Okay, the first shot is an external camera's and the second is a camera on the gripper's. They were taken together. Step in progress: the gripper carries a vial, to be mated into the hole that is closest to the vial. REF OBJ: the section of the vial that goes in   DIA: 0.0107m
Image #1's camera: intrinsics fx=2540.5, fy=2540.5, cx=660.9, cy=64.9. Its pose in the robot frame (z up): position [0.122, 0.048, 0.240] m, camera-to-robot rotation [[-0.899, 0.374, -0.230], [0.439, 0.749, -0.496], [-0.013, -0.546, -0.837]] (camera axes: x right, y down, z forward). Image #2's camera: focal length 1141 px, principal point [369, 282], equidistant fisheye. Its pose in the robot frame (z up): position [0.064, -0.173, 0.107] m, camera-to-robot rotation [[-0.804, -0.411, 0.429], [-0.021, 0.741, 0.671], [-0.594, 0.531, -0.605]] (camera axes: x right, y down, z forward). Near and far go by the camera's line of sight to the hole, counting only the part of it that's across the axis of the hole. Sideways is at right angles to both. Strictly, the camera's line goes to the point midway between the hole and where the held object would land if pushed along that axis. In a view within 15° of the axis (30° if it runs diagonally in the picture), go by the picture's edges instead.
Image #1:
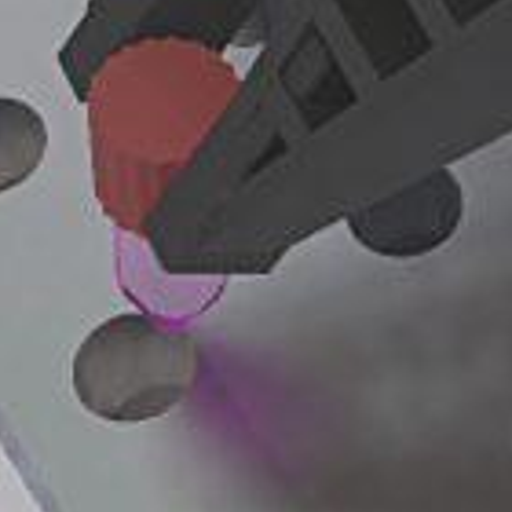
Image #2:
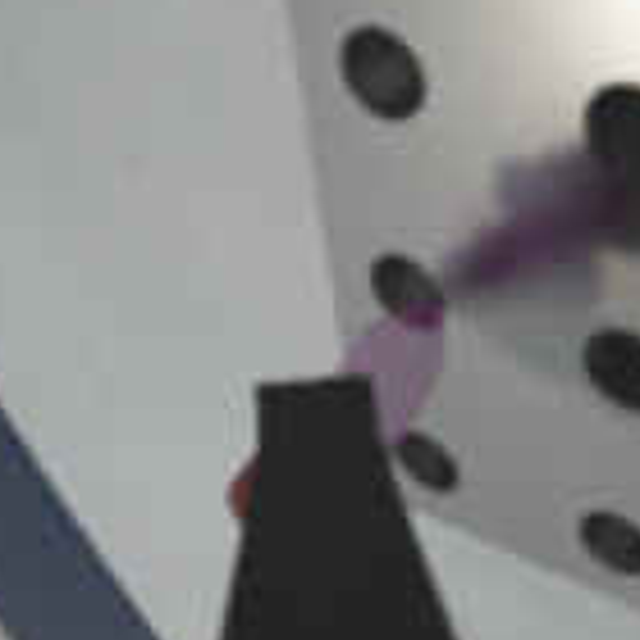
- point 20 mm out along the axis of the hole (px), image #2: [308, 384]
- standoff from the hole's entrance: 0.0019 m
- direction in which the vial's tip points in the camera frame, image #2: [0.46, -0.59, 0.67]
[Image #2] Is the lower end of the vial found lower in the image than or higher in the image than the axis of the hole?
lower
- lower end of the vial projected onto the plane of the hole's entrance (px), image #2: [442, 300]
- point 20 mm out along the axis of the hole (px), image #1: [92, 268]
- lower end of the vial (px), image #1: [175, 321]
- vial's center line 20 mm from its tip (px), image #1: [170, 208]
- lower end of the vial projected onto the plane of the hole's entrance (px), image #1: [179, 330]
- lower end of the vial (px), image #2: [434, 308]
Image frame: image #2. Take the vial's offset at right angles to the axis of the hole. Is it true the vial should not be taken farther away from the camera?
No
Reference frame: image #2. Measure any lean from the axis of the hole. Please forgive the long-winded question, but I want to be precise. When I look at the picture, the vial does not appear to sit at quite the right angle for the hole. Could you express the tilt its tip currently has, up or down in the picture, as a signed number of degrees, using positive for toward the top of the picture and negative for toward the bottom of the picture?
+8°
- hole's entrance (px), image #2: [407, 292]
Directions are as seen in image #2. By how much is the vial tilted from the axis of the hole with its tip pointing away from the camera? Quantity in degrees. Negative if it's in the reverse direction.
5
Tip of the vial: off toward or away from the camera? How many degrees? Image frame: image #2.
Away, 5°
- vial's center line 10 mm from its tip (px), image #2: [398, 359]
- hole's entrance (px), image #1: [134, 366]
